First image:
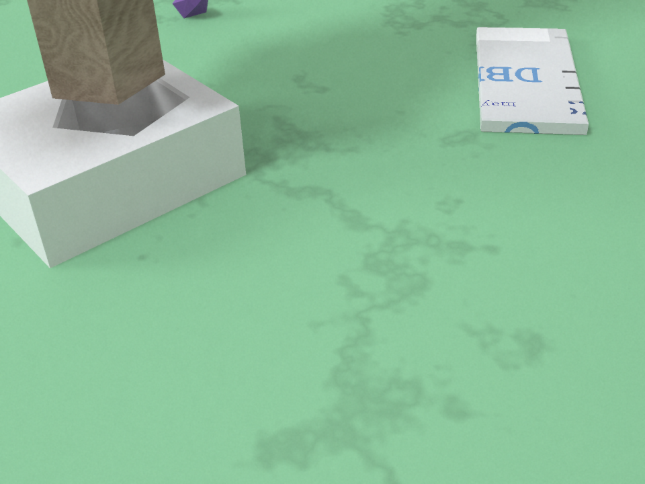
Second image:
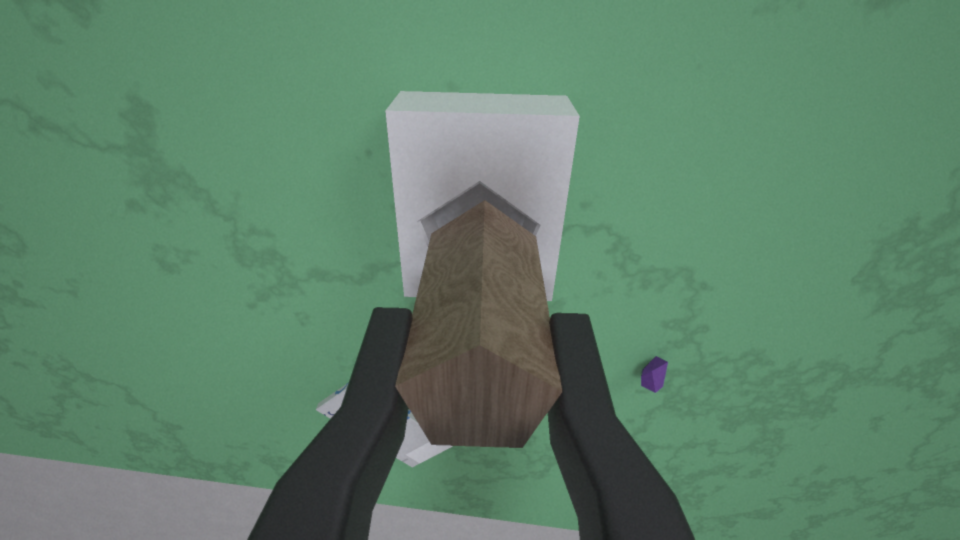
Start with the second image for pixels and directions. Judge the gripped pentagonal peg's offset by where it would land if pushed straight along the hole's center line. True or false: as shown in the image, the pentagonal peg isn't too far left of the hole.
True
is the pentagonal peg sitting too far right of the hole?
yes
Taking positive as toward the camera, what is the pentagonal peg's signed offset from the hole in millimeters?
+1 mm
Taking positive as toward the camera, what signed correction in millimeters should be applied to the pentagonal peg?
-1 mm
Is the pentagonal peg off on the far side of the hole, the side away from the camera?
No
